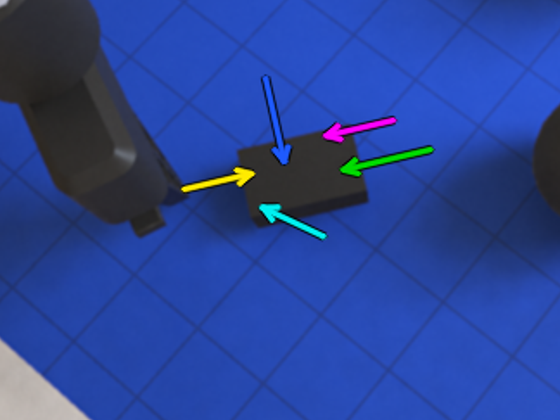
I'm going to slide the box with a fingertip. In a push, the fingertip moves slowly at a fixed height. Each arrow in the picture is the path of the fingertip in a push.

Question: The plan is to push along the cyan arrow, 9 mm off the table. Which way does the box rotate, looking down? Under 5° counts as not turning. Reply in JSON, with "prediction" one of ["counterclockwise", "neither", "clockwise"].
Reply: {"prediction": "clockwise"}
